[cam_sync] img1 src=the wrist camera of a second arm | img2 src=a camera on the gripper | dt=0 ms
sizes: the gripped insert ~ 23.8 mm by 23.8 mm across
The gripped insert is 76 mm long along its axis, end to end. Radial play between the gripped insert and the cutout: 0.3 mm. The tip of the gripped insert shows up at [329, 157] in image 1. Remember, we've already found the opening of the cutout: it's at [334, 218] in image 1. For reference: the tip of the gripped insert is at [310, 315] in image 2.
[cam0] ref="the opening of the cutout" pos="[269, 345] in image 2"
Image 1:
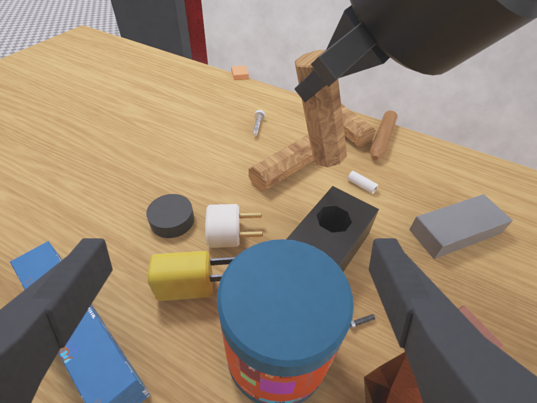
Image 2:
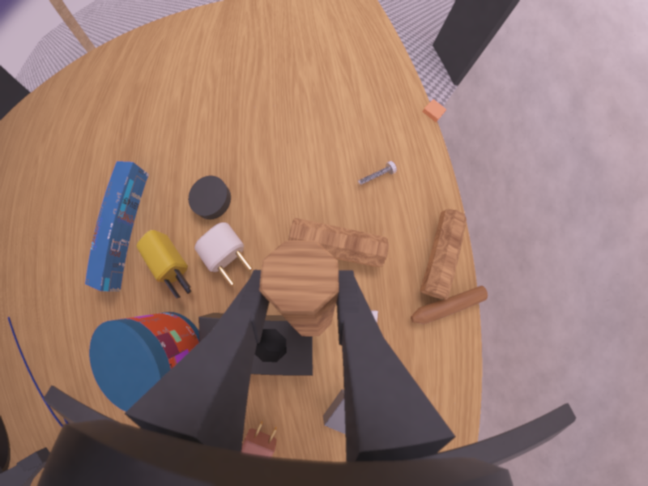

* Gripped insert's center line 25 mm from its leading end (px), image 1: [325, 128]
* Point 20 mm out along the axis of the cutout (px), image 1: [339, 200]
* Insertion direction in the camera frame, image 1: [-0.03, 0.67, 0.74]
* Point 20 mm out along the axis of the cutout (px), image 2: [264, 353]
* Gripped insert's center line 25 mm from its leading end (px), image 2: [308, 307]
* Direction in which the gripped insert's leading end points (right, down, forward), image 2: [0.00, 0.43, 0.90]
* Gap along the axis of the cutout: 2.62 cm
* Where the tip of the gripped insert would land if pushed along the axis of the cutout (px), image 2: [310, 311]
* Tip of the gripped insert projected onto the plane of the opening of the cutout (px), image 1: [324, 182]
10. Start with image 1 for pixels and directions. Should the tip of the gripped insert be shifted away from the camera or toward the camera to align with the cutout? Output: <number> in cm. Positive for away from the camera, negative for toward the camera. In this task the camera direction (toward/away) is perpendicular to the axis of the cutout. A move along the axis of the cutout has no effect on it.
-3.56
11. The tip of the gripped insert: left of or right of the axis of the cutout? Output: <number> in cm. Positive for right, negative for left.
-1.35
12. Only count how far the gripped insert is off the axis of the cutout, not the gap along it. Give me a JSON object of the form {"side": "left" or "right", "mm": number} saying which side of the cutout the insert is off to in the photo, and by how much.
{"side": "left", "mm": 13.5}
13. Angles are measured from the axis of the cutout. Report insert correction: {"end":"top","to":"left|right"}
{"end":"top","to":"right"}
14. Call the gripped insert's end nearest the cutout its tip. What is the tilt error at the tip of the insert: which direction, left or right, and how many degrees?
Right, 17°
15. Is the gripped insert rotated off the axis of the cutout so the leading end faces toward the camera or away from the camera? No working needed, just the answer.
Toward
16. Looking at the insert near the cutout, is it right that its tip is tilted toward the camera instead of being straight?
Yes
